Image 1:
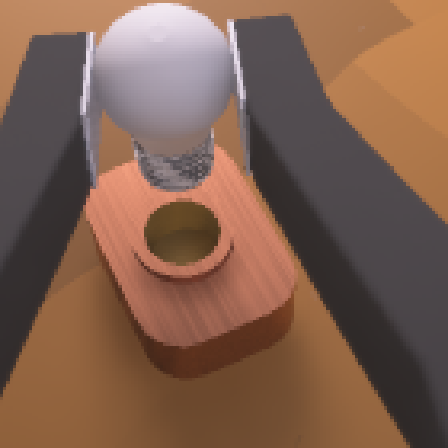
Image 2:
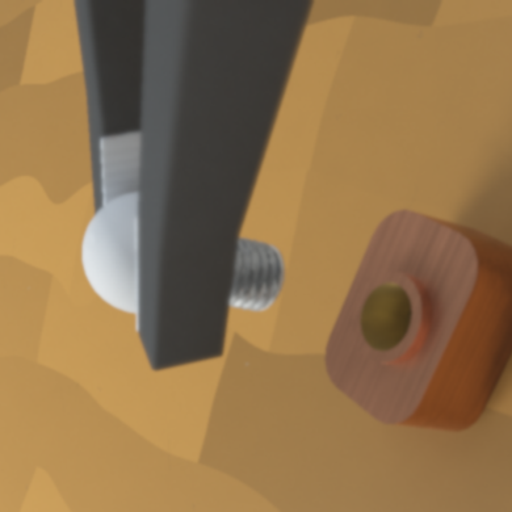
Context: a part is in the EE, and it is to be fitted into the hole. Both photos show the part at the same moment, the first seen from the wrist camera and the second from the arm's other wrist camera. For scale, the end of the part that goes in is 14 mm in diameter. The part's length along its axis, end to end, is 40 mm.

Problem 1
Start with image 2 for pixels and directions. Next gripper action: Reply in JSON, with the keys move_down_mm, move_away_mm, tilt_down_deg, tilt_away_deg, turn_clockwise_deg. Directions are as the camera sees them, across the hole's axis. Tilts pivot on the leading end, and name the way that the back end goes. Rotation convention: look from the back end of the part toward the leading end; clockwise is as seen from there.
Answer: {"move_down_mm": 2.9, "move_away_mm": 1.1, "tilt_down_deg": 0, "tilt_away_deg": 0, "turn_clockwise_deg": 0}
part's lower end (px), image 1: (176, 160)
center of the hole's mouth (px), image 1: (182, 232)
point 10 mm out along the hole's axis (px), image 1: (179, 210)
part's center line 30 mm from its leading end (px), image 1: (163, 68)
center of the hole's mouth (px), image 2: (385, 316)
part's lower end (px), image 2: (264, 277)
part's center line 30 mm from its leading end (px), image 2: (136, 251)
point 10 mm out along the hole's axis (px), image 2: (352, 310)
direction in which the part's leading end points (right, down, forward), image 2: [0.86, 0.14, 0.50]
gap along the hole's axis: 35.6 mm
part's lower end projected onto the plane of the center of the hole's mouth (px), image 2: (391, 304)
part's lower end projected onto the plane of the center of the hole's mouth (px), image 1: (187, 244)
